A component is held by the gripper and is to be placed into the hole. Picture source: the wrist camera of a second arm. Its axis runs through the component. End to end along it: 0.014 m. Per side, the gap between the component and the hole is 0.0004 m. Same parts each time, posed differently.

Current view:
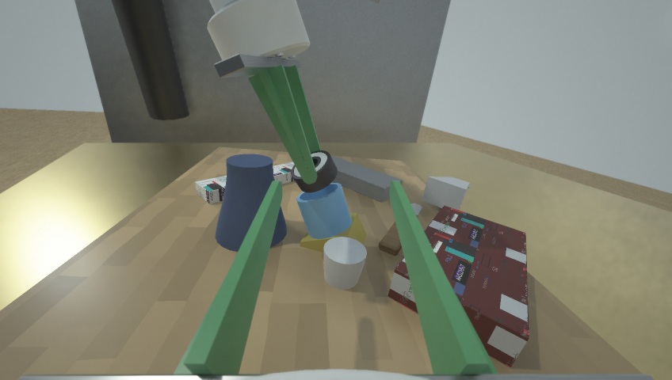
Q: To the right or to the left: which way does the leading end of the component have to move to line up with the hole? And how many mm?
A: left, 3.2 mm
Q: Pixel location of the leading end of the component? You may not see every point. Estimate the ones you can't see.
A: (318, 177)
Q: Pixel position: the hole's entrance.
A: (318, 191)
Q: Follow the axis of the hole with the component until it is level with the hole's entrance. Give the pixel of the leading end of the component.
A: (323, 194)
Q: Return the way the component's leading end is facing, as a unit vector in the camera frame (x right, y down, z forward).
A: [0.39, 0.69, 0.60]

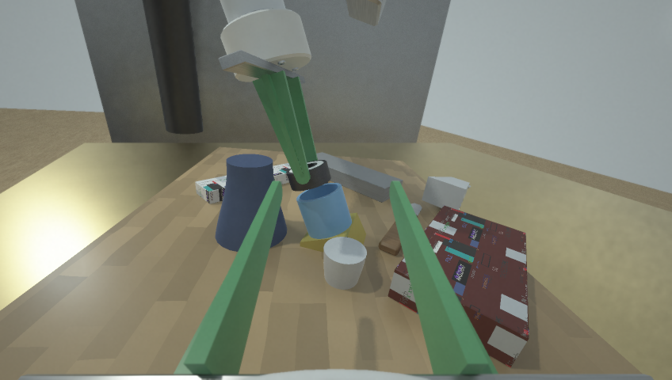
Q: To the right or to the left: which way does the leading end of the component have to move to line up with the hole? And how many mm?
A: right, 3.7 mm
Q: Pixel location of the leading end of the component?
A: (311, 182)
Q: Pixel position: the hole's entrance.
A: (318, 191)
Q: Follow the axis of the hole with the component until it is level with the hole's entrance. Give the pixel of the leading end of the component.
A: (315, 195)
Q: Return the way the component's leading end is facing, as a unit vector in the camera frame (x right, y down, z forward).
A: [0.25, 0.92, 0.32]

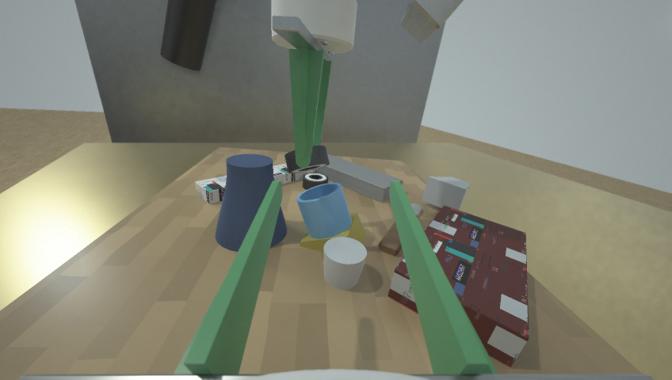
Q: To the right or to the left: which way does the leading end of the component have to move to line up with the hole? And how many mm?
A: right, 1.6 mm
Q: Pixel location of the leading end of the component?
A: (309, 168)
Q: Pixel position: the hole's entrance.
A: (318, 191)
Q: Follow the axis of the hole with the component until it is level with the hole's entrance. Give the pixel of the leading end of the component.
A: (317, 194)
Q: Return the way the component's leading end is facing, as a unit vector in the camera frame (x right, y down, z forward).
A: [0.23, 0.97, 0.00]

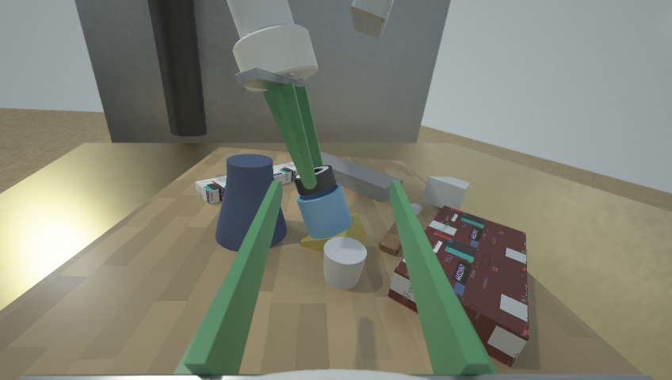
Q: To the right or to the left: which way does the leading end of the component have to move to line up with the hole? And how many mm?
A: 0.0 mm
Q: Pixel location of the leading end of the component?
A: (317, 187)
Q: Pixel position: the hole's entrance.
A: (318, 191)
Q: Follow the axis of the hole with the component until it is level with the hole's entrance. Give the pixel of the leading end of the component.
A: (318, 191)
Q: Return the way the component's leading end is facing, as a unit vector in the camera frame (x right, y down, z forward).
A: [0.28, 0.92, 0.29]

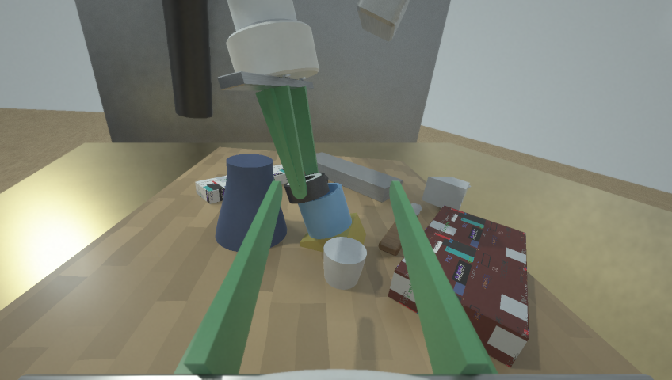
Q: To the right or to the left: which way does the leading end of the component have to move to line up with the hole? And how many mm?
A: right, 8.4 mm
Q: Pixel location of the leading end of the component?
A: (309, 195)
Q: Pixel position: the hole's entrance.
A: (318, 191)
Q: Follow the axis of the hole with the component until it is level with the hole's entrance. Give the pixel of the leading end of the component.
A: (310, 198)
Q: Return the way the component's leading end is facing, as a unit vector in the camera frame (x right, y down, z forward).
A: [0.27, 0.93, 0.24]

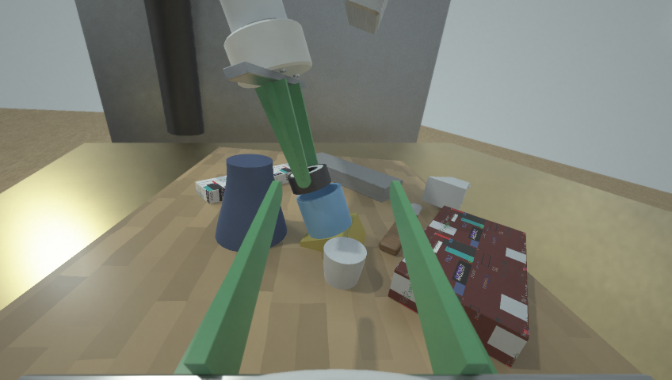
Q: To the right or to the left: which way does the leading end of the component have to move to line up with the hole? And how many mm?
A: right, 4.0 mm
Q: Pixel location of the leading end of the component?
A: (312, 186)
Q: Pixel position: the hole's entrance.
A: (318, 191)
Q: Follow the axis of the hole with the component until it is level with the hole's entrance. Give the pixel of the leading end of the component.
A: (314, 194)
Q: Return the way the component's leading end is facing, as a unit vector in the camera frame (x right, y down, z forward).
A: [0.28, 0.92, 0.29]

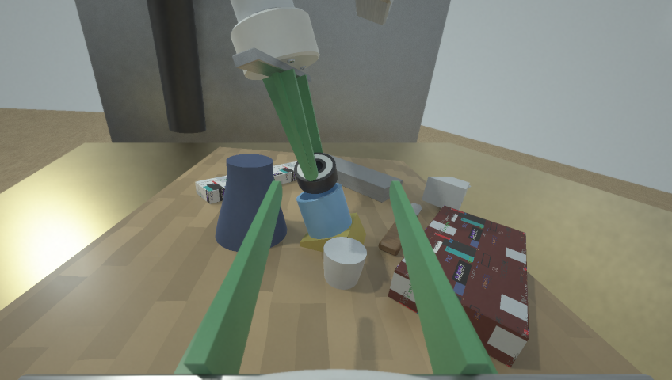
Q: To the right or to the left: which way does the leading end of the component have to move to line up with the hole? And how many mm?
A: left, 2.5 mm
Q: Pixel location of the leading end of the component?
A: (317, 178)
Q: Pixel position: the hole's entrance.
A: (318, 191)
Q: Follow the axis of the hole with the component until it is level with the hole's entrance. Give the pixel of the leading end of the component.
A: (321, 191)
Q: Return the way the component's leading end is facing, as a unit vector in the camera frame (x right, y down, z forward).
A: [0.10, 0.64, 0.76]

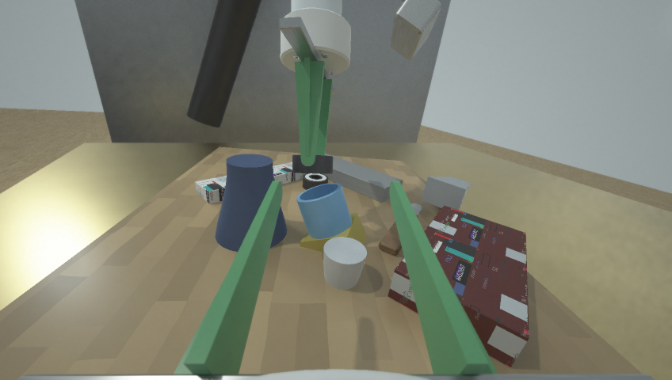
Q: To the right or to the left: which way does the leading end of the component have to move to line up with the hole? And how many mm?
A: 0.0 mm
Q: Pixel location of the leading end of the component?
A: (312, 172)
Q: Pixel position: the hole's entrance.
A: (318, 191)
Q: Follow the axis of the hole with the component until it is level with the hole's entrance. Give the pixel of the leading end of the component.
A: (318, 191)
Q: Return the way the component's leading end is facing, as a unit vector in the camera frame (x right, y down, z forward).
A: [-0.03, 0.99, 0.10]
